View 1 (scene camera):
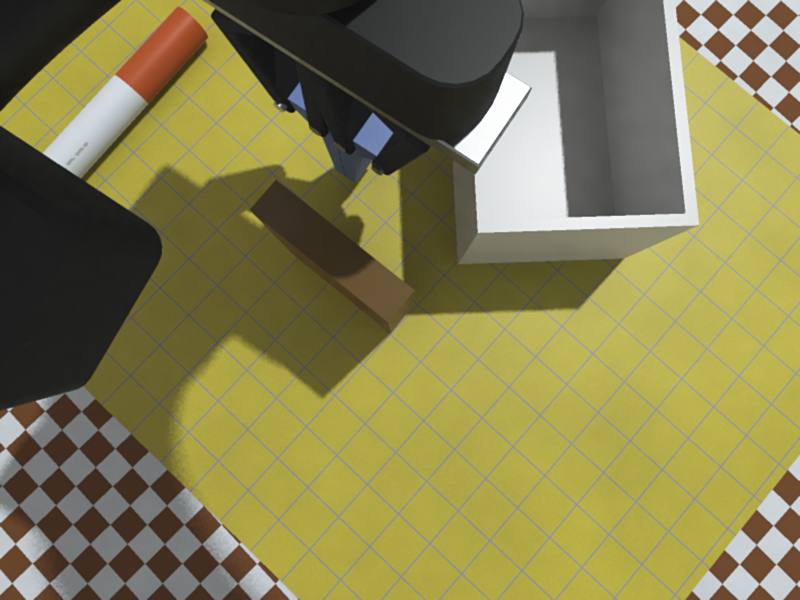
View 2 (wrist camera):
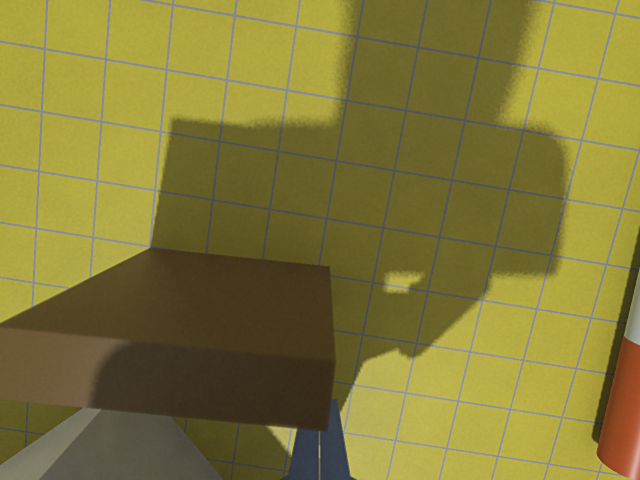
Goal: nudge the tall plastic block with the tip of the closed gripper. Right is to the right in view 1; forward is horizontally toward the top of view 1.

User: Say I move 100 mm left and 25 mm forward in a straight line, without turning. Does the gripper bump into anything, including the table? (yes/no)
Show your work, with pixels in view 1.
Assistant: Path of the gripper's tip: [355, 162] to [123, 107]
Height above the table: 9 mm to 9 mm
After 91 mm, a finger hits the marker at [150, 94].
Answer: yes
